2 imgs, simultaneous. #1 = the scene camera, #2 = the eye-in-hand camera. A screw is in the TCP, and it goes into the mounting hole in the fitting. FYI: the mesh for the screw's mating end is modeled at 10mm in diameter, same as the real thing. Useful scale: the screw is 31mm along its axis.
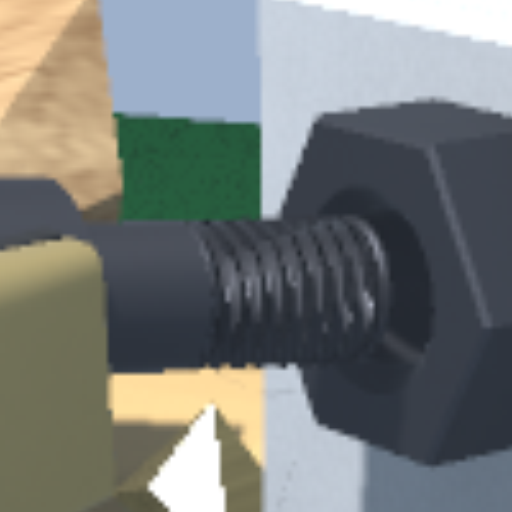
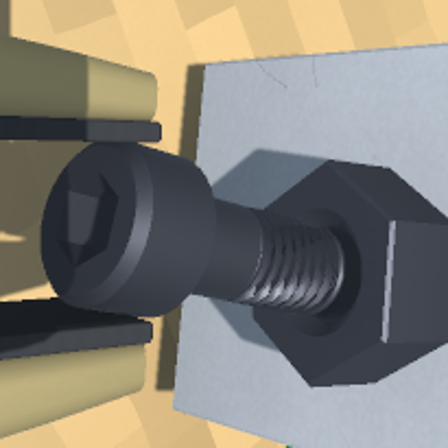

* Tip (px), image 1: [357, 289]
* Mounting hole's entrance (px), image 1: [368, 290]
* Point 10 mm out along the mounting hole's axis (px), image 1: [245, 313]
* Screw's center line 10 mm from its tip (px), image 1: [223, 294]
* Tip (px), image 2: [312, 270]
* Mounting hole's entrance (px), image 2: [316, 271]
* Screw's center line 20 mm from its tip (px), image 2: [178, 239]
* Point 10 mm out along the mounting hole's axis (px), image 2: [247, 269]
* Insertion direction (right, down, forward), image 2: [0.72, 0.15, 0.67]
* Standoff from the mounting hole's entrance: 0.9 mm
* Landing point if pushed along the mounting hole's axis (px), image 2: [318, 271]
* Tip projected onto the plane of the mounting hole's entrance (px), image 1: [367, 287]

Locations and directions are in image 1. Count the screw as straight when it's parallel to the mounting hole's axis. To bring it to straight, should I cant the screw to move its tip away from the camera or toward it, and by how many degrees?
Tip away from the camera, 6°

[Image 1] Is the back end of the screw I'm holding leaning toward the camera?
No.

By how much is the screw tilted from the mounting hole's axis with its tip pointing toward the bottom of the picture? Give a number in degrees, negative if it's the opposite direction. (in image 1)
+7

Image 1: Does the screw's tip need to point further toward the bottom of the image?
No
